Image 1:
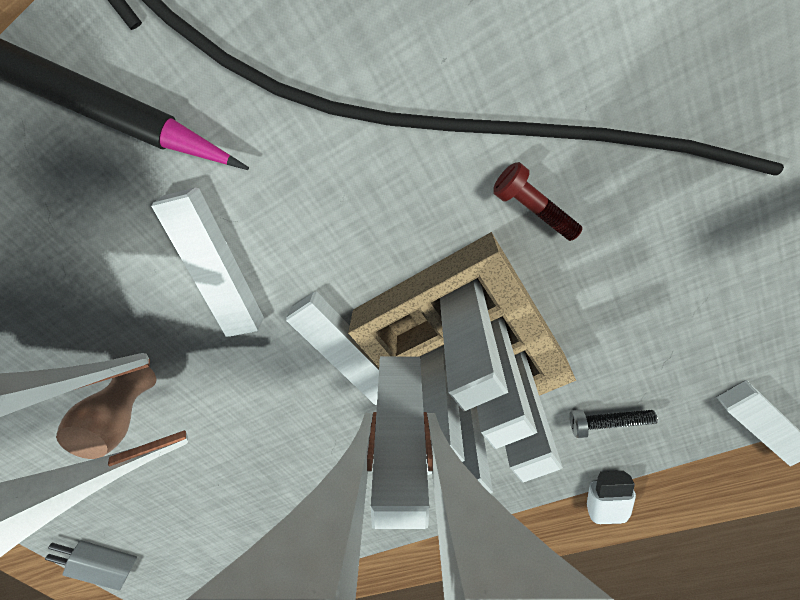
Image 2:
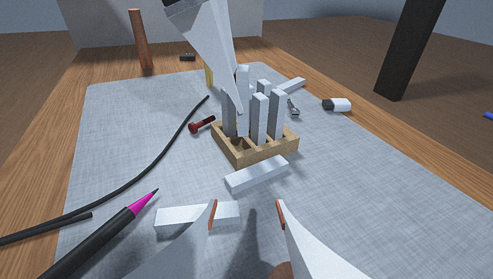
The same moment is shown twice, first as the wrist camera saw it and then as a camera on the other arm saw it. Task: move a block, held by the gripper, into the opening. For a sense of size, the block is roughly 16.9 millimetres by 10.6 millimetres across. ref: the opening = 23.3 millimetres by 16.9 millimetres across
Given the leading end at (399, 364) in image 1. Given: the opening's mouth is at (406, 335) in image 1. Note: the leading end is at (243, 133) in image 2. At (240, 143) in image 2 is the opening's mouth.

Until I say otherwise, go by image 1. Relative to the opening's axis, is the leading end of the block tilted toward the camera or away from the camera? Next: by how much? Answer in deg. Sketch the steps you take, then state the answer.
Leading end at (399, 364)
50 mm back along its center line: (399, 462)
If it were straight, that would be at (395, 464)
The difference has a component of 2.3 px toward the camera
At about 1.93 px/mm, that's 2.3 / 1.93 = 1.2 mm
Its tail end leans asin(1.2 / 50) = 1° that way, so its leading end points away from the camera
Answer: away, 1°
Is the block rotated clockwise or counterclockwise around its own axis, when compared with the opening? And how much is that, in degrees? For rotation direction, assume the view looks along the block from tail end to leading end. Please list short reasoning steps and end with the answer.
Across its leading end, its midline runs from (382, 364) to (417, 364)
Matched to the opening, that would run from (385, 372) to (414, 357)
So it's rolled about 34° clockwise
Answer: clockwise, 34°
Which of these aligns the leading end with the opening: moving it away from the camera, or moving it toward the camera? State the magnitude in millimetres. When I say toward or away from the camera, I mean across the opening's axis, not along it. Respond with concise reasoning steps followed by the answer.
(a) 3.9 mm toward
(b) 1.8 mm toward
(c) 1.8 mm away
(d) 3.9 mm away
Image 1: leading end at (399, 364), opening at (406, 335)
Image 2: leading end at (243, 133), opening at (240, 143)
Let g be the gap along the axis, d the offset away from image 1's camera, and s the offset to the right in image 1
s ≈ -2.6 mm
In image 1 it looks 12.6 mm out along the axis: 0.6 g + 0.8 d + 0.01 s = 12.6
In image 2 it looks 10.7 mm out along the axis: 0.79 g - 0.08 d + 0.6 s = 10.7
Solving: g = 15.9 mm, d = 3.9 mm
Answer: a
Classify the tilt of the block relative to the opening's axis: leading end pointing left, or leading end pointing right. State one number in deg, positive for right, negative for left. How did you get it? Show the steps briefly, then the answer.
Leading end at (399, 364)
50 mm back along its center line: (399, 462)
If it were straight, that would be at (395, 464)
The difference has a component of 4.1 px right
At about 3.01 px/mm, that's 4.1 / 3.01 = 1.4 mm
Its tail end leans asin(1.4 / 50) = 2° that way, so its leading end points left
Answer: -2
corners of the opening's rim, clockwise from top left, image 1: (375, 333), (418, 311), (438, 337), (395, 358)
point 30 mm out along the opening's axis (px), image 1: (405, 381)
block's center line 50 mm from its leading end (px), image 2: (243, 88)
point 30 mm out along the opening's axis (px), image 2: (240, 120)
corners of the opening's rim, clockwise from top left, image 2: (229, 139), (242, 135), (252, 146), (238, 151)
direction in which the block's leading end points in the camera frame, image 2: [0.00, 0.82, 0.57]
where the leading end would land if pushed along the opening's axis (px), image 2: (243, 144)
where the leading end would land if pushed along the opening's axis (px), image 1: (400, 342)
